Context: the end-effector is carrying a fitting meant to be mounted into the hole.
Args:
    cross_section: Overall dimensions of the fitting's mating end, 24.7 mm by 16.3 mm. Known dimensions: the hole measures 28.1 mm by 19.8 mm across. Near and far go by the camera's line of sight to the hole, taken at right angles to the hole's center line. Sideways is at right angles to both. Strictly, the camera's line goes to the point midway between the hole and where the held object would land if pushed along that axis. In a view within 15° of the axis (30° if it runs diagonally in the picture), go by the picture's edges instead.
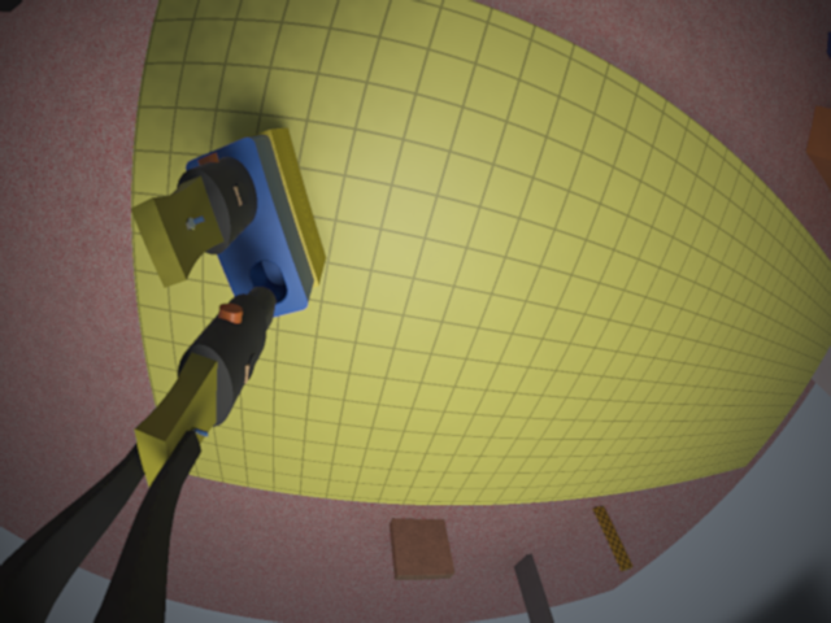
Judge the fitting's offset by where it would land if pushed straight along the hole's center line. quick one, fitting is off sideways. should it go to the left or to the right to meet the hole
to the left

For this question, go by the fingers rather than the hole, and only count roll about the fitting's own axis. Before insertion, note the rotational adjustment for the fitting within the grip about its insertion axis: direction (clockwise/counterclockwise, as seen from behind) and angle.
Counterclockwise, 21°

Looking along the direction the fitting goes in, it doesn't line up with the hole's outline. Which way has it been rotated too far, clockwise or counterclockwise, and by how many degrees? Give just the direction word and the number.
clockwise 30

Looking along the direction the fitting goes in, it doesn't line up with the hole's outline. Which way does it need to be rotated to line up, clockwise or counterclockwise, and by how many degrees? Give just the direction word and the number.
counterclockwise 30

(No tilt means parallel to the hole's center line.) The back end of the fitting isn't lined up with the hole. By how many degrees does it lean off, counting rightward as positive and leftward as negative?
-6°

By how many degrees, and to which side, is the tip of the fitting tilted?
6° to the right

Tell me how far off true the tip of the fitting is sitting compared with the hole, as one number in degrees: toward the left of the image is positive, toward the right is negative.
-6°

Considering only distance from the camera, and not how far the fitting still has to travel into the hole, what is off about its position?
It is too far from the camera

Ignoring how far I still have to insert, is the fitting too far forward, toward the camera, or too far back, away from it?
It's too far back.

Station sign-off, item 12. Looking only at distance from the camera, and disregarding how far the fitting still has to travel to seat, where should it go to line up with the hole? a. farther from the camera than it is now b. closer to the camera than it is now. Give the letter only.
b
